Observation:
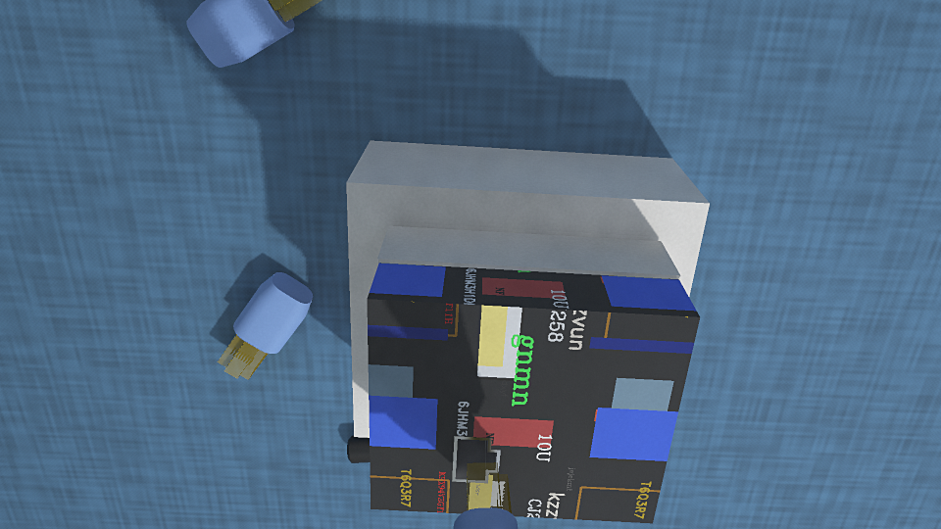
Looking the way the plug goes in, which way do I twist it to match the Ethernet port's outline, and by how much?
Clockwise, 3°
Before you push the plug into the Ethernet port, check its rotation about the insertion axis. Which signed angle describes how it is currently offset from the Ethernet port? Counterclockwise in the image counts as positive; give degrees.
+3°
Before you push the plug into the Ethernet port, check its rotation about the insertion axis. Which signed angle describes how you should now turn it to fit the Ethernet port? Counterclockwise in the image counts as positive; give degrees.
-3°
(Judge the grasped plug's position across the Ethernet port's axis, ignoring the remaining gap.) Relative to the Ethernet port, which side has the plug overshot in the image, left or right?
Right
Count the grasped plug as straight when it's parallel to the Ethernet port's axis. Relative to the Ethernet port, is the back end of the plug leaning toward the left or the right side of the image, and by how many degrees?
Toward the right side, 3 degrees
